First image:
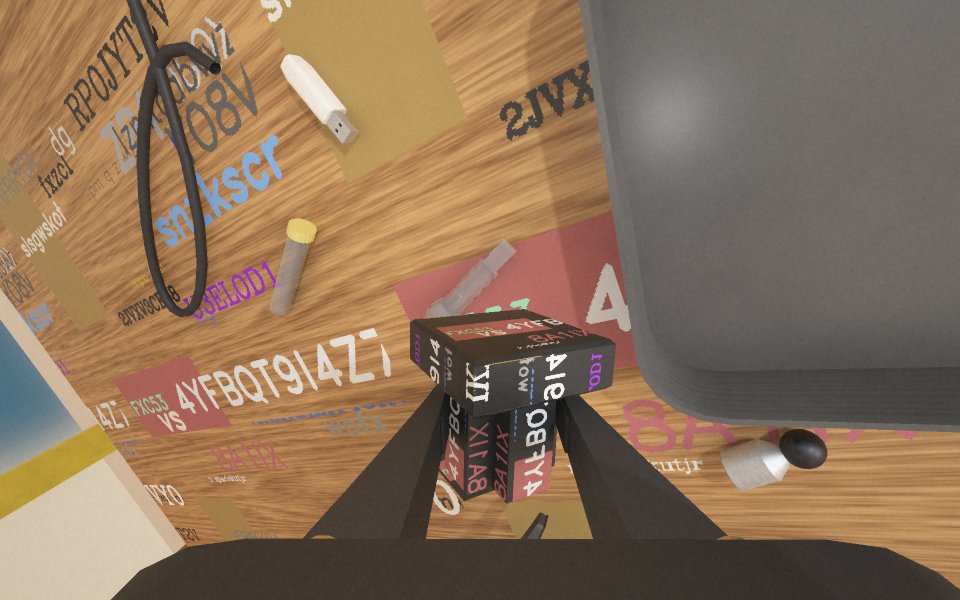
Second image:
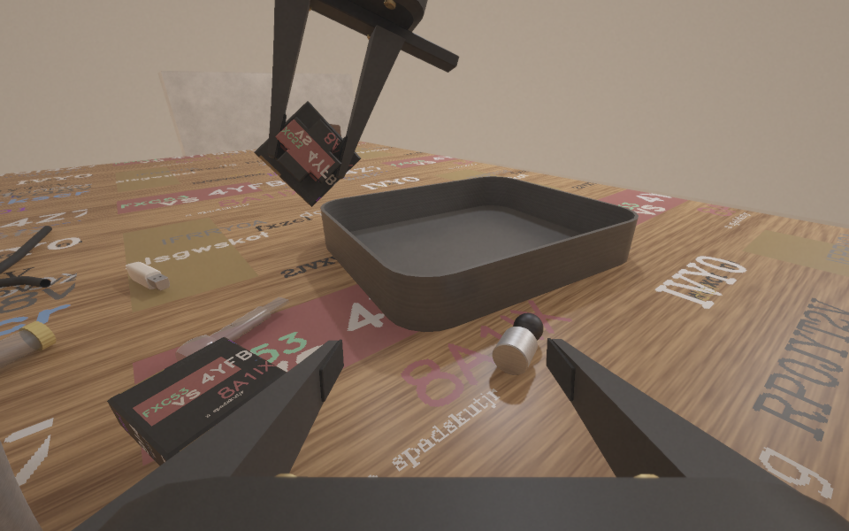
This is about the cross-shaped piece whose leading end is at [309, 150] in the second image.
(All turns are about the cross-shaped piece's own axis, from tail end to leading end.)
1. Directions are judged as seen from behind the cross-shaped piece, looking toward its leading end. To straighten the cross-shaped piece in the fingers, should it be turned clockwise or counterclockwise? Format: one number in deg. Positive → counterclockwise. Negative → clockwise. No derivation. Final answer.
-30

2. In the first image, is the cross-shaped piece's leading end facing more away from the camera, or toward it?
away

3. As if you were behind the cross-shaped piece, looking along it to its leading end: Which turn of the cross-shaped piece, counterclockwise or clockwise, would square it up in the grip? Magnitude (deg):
30° clockwise

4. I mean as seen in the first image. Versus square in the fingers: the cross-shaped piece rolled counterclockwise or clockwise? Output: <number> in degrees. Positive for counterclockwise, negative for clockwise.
30

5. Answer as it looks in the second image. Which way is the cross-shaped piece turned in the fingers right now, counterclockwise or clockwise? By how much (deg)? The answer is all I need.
30° clockwise
